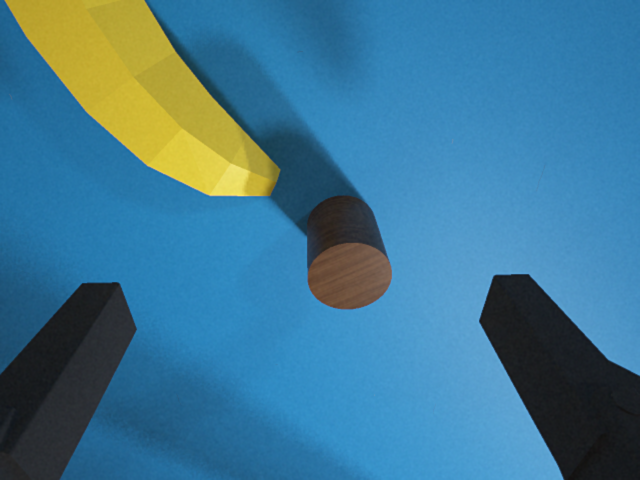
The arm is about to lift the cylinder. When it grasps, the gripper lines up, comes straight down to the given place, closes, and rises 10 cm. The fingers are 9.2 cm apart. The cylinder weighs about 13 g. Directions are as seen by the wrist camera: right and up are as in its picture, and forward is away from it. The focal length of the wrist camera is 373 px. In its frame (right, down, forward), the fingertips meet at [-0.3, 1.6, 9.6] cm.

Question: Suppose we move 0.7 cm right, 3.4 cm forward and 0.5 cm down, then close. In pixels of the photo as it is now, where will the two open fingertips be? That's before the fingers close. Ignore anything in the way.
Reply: [200, 305] and [463, 299]

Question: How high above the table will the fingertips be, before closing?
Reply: 3.5 cm

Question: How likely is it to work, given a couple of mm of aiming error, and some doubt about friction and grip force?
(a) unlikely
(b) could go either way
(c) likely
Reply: b

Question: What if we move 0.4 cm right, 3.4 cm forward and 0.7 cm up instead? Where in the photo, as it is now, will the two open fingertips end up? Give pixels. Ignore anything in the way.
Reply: [190, 268] and [452, 263]

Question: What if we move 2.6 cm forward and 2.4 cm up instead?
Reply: [169, 218] and [450, 214]

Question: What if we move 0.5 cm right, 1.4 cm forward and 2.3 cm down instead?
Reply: [171, 376] and [482, 367]

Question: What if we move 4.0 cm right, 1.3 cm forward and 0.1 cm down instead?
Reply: [289, 303] and [601, 296]
